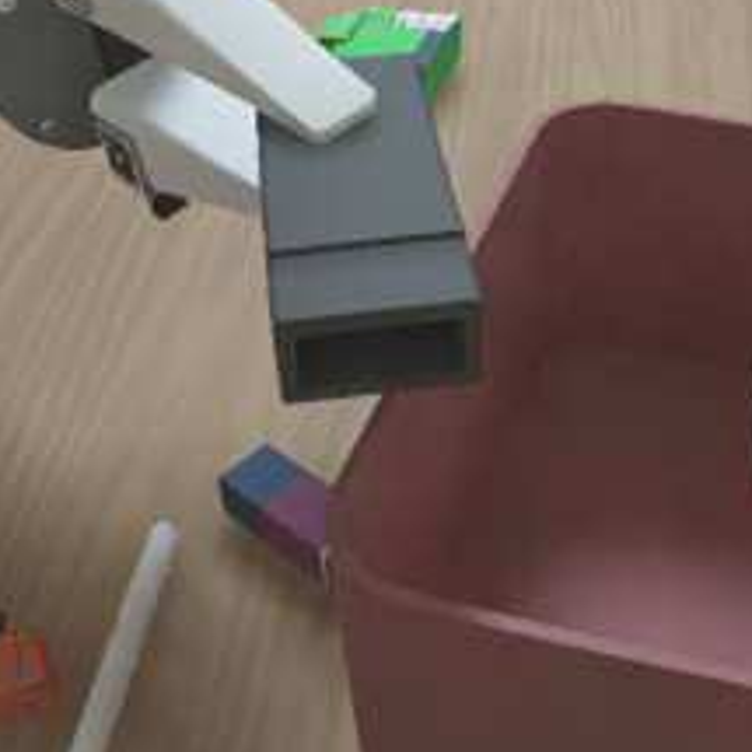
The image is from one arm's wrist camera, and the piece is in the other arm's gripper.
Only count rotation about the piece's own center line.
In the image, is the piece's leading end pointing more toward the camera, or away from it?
Toward
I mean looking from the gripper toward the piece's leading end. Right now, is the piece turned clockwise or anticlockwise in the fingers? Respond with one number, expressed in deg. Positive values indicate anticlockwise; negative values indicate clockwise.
6
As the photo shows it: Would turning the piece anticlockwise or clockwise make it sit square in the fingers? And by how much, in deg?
Anticlockwise, 6°
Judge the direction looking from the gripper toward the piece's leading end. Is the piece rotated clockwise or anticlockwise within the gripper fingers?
Anticlockwise
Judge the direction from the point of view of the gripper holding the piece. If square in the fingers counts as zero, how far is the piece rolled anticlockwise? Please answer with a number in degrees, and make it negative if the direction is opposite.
6
